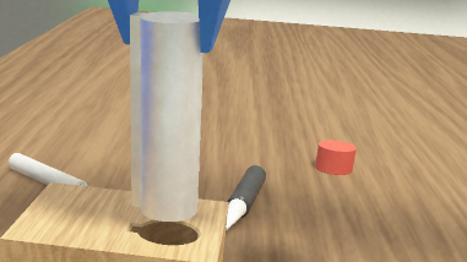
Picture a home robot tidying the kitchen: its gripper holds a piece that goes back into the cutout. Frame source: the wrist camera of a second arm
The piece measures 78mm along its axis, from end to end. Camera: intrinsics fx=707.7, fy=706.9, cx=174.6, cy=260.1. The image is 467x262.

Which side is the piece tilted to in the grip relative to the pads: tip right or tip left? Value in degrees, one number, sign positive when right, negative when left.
0
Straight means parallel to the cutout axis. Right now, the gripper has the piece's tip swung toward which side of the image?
Right
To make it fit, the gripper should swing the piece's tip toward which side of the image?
Left
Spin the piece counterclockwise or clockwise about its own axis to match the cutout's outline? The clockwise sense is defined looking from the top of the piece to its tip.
Counterclockwise
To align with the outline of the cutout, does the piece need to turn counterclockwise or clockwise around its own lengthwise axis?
Counterclockwise
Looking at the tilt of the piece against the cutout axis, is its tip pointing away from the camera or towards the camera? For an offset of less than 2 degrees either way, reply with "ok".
Away
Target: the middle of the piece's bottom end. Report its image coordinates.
(168, 209)
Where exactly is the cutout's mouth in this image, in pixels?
(168, 231)
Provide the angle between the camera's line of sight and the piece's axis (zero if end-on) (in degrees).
65 degrees
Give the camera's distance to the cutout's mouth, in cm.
30.5 cm
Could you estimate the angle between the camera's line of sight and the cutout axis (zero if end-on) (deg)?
66 degrees
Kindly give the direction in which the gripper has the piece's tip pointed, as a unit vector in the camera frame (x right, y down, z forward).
[-0.02, 0.87, 0.48]
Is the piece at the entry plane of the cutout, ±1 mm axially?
No
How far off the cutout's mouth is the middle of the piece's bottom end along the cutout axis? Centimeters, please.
1.04 cm
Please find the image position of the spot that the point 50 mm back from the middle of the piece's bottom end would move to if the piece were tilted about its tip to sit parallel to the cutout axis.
(176, 91)
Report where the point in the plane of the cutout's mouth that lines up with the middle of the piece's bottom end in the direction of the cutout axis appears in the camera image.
(167, 231)
